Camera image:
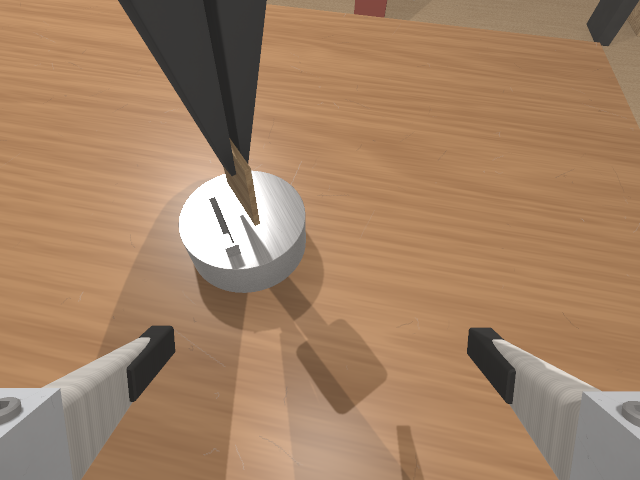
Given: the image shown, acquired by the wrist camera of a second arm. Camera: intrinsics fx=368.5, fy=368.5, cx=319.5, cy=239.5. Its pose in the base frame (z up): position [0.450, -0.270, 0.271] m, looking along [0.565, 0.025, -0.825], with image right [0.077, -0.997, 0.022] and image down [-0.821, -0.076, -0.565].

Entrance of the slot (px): [221, 219]
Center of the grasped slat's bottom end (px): [243, 202]
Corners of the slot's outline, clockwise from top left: [208, 198], [215, 196], [234, 242], [227, 245]
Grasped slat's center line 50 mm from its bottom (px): [232, 155]
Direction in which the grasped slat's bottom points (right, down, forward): [-0.04, 0.52, 0.85]
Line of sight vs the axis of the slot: 40 deg
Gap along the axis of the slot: 6.1 mm
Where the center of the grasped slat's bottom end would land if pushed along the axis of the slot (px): [244, 207]
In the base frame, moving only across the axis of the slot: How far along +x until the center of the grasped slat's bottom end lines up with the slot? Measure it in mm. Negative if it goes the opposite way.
-13.1
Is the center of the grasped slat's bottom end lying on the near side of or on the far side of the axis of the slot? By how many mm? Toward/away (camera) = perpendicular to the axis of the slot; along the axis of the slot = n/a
Far side, 5.9 mm
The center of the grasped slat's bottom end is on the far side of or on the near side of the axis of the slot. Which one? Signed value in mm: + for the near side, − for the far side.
-5.9
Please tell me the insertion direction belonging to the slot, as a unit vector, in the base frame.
[0.00, 0.00, -1.00]
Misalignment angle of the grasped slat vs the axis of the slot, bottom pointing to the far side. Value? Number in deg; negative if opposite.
+3
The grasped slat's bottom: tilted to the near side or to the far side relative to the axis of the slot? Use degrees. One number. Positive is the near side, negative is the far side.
-3
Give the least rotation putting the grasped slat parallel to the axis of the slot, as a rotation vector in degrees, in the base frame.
[-2, 3, 0]
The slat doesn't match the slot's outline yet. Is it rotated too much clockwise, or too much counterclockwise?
It's rotated too much counterclockwise.
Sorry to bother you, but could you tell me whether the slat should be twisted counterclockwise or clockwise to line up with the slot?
Clockwise
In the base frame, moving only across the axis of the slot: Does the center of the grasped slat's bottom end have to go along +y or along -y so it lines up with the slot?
+y
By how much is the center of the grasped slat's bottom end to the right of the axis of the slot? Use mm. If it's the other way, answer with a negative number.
+19.1
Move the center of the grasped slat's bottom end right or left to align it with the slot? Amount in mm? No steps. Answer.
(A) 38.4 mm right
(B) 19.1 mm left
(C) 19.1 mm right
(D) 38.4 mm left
B
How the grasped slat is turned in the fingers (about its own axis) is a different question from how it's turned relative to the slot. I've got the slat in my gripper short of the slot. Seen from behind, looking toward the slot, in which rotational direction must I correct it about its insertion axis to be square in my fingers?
Counter-clockwise
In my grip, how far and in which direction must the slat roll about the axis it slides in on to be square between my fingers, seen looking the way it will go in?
5° counterclockwise
